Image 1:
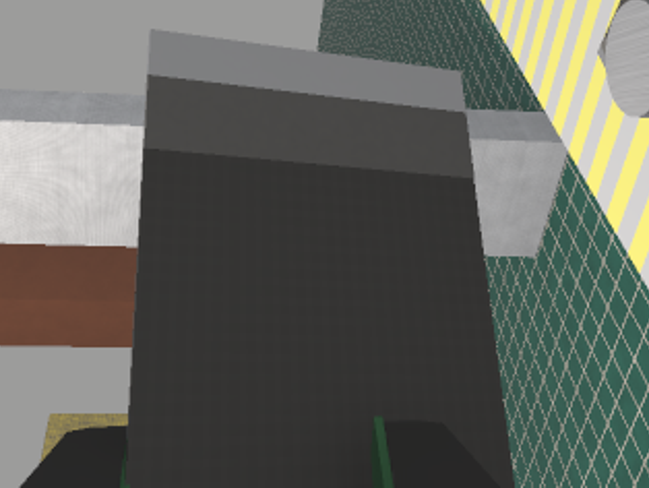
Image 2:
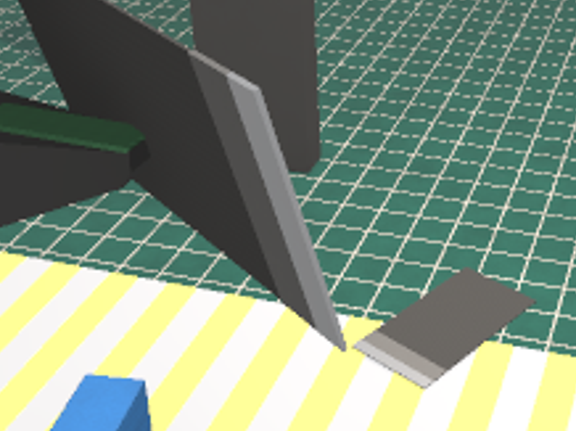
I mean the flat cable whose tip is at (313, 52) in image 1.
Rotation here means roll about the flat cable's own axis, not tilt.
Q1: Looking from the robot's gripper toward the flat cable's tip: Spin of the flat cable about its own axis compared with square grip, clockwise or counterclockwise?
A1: Clockwise
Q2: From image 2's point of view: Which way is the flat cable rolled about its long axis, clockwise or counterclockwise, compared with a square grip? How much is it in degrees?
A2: 19.1 degrees counterclockwise
